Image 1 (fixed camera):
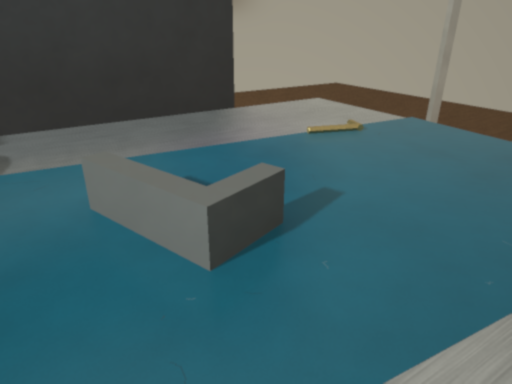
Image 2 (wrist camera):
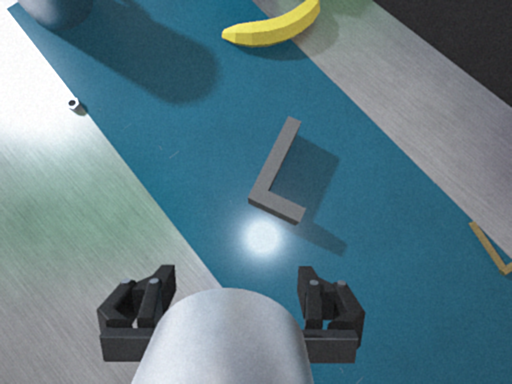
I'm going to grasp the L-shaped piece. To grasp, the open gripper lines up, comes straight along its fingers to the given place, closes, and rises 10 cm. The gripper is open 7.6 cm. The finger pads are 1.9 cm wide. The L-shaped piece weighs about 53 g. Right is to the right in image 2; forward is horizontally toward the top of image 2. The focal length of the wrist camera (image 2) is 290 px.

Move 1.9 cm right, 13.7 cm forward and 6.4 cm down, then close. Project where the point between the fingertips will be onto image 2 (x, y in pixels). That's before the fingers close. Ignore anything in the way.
(262, 123)

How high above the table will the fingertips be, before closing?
4.7 cm

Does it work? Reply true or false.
false

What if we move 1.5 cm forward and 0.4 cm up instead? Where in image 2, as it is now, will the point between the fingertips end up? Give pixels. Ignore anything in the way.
(236, 253)

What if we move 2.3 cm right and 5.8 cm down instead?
(268, 273)

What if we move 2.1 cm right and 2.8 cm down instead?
(268, 275)

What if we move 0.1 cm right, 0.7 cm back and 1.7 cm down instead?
(239, 288)

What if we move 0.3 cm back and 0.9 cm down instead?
(236, 282)

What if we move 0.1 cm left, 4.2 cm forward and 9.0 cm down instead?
(241, 226)

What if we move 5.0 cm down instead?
(240, 274)

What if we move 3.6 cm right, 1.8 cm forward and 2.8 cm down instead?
(288, 250)
